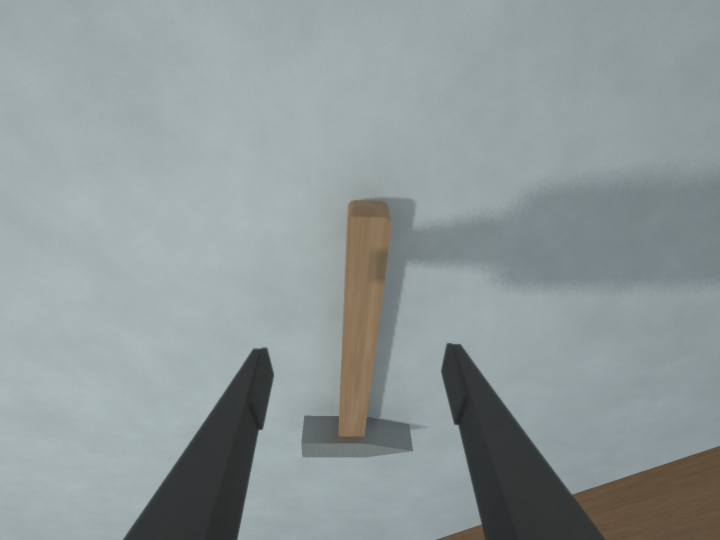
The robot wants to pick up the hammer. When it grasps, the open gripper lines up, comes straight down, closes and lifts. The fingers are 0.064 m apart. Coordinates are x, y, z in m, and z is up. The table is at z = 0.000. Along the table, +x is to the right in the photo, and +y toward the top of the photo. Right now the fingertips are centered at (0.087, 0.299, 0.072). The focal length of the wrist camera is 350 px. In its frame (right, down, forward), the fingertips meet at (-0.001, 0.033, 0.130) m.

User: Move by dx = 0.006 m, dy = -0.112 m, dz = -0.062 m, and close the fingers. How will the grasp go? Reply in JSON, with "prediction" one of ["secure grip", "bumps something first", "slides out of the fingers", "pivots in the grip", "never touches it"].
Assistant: {"prediction": "secure grip"}

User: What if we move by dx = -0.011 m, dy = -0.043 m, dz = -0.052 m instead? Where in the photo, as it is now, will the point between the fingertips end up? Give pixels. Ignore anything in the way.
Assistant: (337, 334)

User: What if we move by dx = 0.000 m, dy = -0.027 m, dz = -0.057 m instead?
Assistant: (356, 307)

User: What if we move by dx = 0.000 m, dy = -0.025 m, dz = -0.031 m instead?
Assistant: (356, 341)

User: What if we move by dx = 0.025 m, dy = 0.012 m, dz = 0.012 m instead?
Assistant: (434, 364)

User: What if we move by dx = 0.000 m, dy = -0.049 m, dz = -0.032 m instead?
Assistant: (356, 369)

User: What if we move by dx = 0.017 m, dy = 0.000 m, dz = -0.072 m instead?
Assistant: (387, 250)

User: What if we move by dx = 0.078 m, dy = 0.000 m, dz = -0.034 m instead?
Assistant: (528, 296)

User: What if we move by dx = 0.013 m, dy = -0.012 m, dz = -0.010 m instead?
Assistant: (389, 357)
